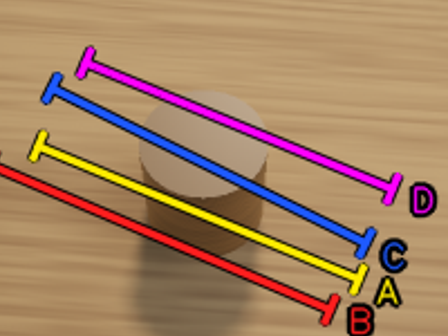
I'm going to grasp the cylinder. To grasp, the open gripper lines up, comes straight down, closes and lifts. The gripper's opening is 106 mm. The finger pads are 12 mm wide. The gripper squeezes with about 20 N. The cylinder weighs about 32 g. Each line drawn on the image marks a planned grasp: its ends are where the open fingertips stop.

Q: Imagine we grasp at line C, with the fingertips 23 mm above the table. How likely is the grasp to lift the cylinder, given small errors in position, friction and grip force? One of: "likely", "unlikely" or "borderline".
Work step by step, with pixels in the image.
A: Open fingertips: (51, 88) and (365, 243)
Way in: clear.
The fingers overlap it by 12 mm from their tips.
Width at the pads: 35 mm
Once gripped, the pads press on it head-on.
Weight: about 32 g
Center of mass: (204, 175), 1 mm horizontally from the middle of where it's gripped
The pads can hold that.
Answer: likely
